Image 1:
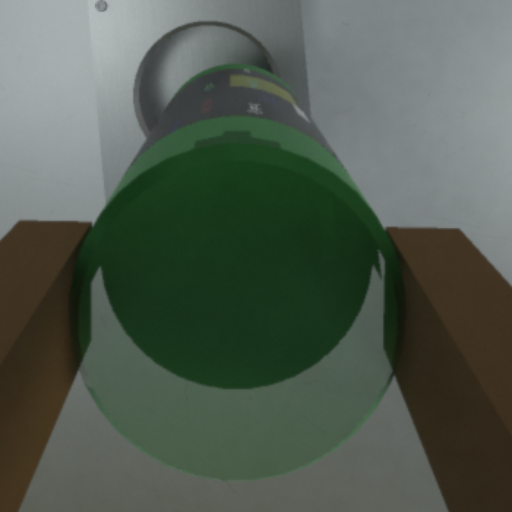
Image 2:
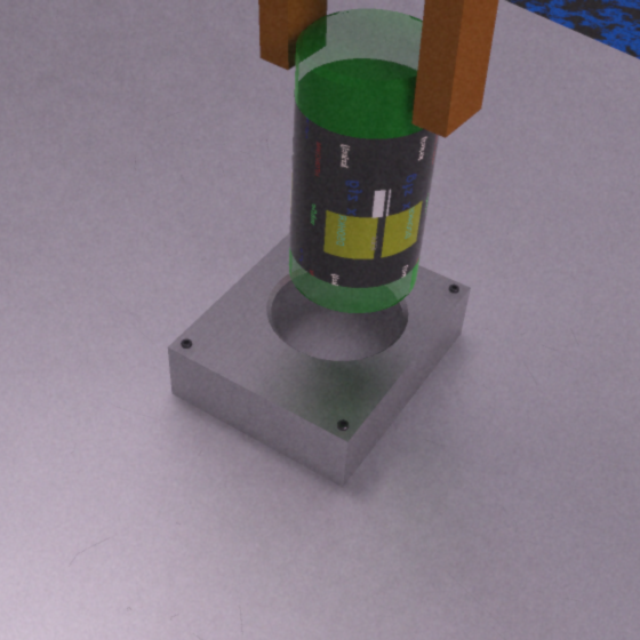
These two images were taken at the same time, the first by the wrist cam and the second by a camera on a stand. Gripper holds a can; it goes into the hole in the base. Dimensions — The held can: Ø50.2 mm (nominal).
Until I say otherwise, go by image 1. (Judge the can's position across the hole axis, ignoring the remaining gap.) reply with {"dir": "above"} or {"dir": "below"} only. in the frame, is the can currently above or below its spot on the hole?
{"dir": "below"}
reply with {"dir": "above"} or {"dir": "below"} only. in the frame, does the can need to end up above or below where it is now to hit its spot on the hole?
{"dir": "above"}
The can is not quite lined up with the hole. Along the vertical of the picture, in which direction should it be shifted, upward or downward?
Upward
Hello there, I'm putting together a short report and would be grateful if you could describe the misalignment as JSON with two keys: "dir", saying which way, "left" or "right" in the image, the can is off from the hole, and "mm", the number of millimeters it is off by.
{"dir": "right", "mm": 11}
